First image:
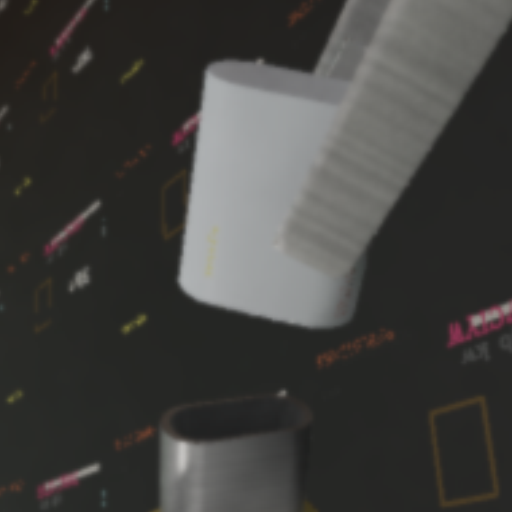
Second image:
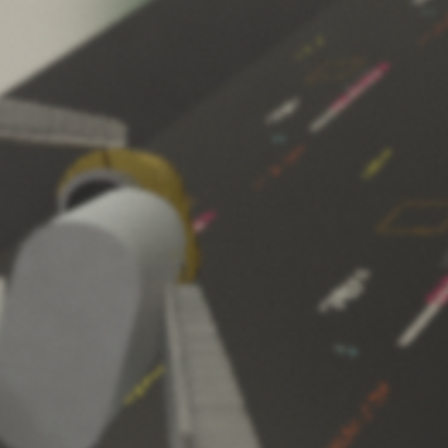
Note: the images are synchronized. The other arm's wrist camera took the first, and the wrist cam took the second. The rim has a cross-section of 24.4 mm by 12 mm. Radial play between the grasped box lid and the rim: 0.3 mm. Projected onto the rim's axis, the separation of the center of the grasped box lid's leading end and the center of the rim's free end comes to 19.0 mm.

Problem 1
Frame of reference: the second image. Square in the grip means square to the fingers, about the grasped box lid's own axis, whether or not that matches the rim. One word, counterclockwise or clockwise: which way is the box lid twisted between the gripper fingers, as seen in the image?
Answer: clockwise
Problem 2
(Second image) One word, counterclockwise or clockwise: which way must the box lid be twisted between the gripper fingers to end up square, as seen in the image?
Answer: counterclockwise
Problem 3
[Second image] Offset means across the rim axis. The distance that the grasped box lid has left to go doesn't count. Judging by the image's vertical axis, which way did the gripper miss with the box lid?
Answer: Down
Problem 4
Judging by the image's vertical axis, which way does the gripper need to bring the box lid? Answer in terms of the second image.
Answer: Up
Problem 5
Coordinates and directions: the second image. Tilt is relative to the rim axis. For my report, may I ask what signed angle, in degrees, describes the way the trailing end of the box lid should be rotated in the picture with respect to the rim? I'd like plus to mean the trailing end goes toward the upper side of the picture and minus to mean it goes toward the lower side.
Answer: +6°
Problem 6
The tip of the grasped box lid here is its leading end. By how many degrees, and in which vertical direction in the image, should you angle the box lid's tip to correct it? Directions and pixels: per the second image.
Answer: 6° down
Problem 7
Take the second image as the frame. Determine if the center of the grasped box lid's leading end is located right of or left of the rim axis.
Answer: Right
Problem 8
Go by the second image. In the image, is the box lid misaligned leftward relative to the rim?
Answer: No
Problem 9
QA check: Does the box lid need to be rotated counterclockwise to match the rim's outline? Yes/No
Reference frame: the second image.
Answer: Yes
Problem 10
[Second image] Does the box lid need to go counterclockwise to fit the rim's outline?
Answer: Yes
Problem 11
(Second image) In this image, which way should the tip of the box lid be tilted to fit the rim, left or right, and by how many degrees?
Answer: Left, 6 degrees
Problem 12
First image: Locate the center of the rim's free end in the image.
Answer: [237, 417]
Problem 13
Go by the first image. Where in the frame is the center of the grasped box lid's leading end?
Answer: [266, 294]
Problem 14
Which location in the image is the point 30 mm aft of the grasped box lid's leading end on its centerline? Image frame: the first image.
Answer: [302, 102]
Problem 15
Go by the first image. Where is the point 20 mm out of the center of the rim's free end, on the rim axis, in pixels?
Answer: [243, 300]
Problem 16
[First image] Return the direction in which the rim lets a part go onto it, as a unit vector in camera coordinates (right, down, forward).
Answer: [-0.04, 0.91, 0.42]
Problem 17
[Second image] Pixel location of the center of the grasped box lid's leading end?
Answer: [121, 285]
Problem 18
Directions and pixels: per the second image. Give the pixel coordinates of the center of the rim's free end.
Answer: [105, 246]
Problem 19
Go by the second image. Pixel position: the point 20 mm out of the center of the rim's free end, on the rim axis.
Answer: [87, 255]
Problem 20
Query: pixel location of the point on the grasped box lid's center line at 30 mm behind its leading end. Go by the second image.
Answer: [65, 335]
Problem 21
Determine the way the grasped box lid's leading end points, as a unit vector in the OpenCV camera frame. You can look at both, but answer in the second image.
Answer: [0.24, 0.06, 0.97]
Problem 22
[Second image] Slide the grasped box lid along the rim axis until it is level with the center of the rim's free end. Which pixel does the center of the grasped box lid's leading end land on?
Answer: [135, 273]
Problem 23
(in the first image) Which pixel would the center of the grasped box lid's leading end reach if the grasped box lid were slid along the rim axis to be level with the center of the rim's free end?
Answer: [259, 402]
